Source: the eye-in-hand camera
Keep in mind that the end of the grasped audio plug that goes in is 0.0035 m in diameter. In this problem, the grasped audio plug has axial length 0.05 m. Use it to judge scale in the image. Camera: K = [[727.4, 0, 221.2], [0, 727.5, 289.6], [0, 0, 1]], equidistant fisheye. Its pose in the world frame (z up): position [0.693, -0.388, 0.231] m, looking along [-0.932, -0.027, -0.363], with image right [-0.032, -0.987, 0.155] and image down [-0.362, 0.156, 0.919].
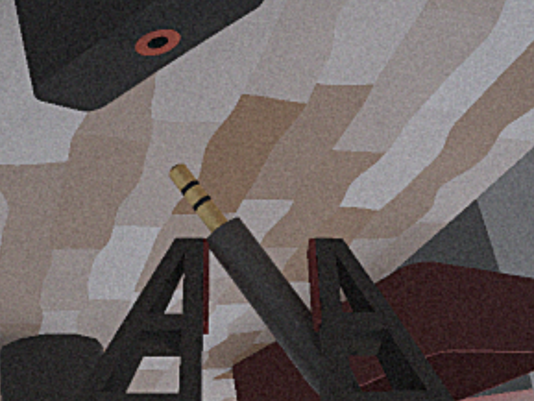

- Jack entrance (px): x=157, y=42
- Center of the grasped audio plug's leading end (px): x=175, y=168
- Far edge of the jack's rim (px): x=159, y=47
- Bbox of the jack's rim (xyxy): [146, 36, 168, 48]
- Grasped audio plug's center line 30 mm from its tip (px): x=279, y=306
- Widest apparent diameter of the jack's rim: 22 px
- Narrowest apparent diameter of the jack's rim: 11 px
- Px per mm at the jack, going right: 5.5
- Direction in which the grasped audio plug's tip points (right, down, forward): [-0.58, -0.79, 0.18]
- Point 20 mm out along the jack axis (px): x=186, y=137
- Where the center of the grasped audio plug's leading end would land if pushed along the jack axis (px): x=141, y=51
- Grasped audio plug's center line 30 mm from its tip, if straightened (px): x=224, y=334
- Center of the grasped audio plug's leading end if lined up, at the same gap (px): x=193, y=159
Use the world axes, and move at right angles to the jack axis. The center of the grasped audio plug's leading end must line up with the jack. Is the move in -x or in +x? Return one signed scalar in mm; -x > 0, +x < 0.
-1.5
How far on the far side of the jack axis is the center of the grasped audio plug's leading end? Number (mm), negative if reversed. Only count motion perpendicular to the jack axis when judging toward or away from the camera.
+1.3
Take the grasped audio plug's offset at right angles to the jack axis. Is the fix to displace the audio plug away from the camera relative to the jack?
No
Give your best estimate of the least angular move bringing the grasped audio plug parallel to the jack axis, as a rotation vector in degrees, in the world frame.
[-19, -1, -4]
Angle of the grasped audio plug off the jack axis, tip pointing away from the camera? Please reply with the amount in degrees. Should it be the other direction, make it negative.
0
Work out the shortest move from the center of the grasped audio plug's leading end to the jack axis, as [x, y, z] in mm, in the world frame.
[1.5, -3.3, -0.1]
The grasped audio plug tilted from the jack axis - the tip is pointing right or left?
Left
